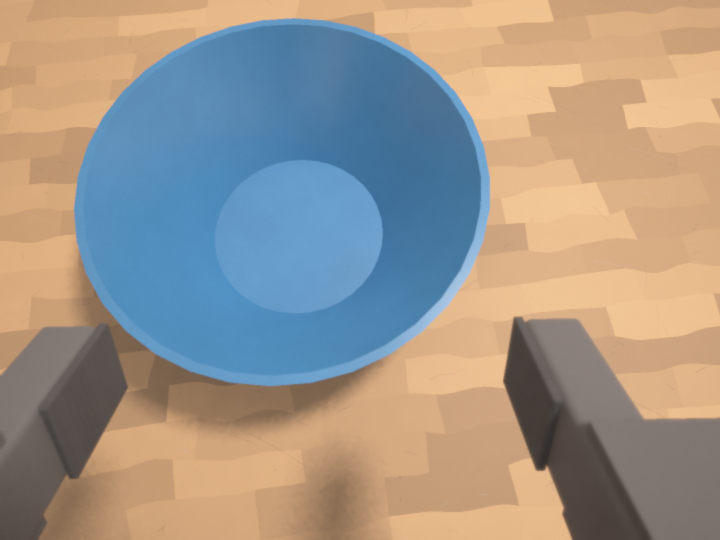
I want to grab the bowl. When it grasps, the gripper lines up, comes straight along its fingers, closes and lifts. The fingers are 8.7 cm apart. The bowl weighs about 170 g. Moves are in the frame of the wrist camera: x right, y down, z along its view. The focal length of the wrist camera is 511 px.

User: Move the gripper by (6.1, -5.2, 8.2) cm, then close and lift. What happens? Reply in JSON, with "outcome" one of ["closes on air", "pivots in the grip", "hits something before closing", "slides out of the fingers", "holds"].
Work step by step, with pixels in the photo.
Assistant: Open fingertips: (379, 185) and (605, 182)
Their height above the table: 6.0 cm
Way in: clear.
The fingers overlap it by 0.5 cm from their tips.
Width at the pads: 0.5 cm
Once gripped, the pads press on it about 20° from head-on.
Weight: about 170 g
Center of mass: (293, 213)
That's more twist than the pads can resist.
Answer: {"outcome": "pivots in the grip"}

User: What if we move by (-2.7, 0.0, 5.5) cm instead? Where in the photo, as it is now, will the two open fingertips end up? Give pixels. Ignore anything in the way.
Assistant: (114, 328) and (377, 323)

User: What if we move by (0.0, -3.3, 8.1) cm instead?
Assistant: (218, 234) and (446, 231)

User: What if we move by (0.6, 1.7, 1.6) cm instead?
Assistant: (171, 412) and (511, 406)

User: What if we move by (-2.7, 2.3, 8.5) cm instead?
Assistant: (153, 377) and (376, 373)

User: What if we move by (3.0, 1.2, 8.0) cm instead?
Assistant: (298, 352) and (526, 348)

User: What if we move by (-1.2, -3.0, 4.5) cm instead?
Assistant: (148, 235) and (427, 231)

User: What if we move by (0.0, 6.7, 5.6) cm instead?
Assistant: (198, 529) and (459, 524)
